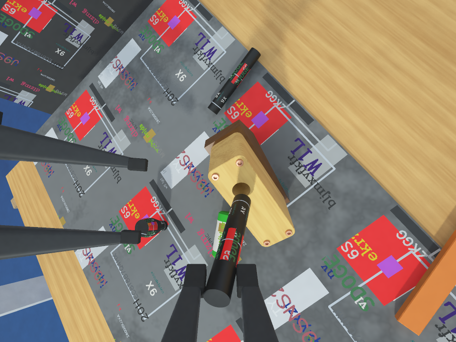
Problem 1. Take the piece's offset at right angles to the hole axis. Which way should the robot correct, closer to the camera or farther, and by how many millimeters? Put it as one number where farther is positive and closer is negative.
-3.5 mm

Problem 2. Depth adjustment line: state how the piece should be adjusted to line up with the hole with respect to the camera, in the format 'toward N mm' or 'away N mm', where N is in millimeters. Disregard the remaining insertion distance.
toward 3.5 mm

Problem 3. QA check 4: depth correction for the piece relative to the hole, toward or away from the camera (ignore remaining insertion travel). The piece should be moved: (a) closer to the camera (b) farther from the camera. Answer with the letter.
a

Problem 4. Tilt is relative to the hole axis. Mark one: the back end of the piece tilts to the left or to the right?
left

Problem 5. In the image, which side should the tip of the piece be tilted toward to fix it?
Left

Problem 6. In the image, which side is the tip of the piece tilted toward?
Right
